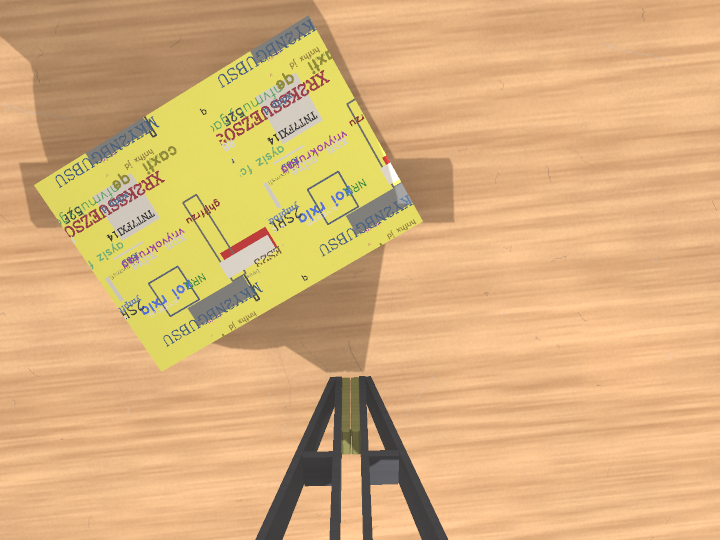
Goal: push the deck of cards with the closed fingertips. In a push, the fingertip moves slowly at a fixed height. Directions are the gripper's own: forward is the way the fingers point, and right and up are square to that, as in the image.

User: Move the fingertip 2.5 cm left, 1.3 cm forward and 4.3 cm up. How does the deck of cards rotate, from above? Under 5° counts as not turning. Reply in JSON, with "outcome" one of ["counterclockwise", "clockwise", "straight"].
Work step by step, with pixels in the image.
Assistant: The push goes from (350, 388) to (263, 243).
In the image, it goes mostly up.
The center of mass is at (237, 202).
The push's line passes through the center of mass.
Pushing up, through the center of mass, slides it with almost no turn.
Answer: {"outcome": "straight"}
